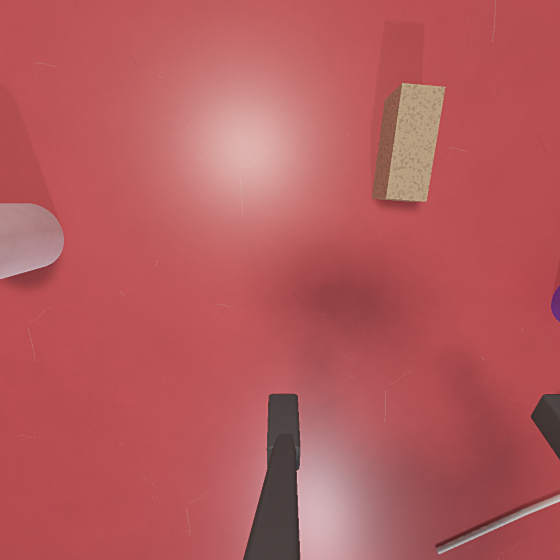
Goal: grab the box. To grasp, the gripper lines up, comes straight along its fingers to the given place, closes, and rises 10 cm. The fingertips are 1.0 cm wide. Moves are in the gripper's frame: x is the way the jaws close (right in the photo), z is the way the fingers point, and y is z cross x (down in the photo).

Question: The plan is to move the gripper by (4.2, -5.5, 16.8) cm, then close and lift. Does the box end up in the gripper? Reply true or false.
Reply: true

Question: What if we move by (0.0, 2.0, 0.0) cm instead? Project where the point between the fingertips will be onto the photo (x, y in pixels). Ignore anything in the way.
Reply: (405, 439)

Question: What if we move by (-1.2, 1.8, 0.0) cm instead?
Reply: (376, 436)
